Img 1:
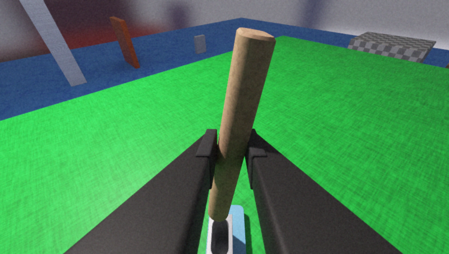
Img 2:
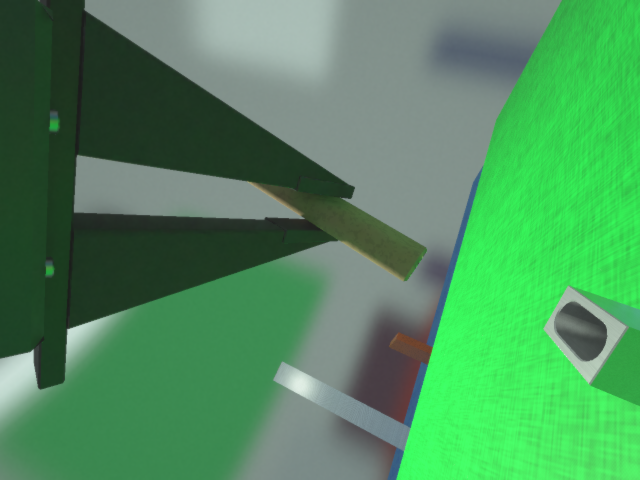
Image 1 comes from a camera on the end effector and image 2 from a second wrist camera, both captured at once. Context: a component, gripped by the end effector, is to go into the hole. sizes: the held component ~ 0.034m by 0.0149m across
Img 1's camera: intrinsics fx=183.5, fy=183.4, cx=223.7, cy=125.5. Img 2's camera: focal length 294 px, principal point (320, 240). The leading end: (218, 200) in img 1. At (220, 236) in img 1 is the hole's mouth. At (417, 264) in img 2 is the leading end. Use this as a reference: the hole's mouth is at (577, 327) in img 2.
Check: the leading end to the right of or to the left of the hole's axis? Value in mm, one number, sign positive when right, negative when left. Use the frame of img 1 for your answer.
1.6
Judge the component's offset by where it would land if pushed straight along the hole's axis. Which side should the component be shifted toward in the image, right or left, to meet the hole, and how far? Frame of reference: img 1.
Left, 1.6 mm
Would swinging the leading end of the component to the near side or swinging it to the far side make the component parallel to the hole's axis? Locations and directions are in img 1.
far side
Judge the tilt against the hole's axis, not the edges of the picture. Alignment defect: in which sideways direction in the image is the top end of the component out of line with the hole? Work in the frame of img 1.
Right
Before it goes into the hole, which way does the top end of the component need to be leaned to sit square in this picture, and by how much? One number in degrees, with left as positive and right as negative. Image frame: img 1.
11°
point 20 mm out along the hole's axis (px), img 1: (219, 227)
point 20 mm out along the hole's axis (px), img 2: (525, 308)
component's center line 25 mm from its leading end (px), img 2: (372, 237)
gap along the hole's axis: 68.1 mm
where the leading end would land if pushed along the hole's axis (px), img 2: (579, 324)
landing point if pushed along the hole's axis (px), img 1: (221, 236)
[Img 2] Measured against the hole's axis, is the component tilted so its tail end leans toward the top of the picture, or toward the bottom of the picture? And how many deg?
11° up
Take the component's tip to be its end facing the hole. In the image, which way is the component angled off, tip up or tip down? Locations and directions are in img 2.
Tip down
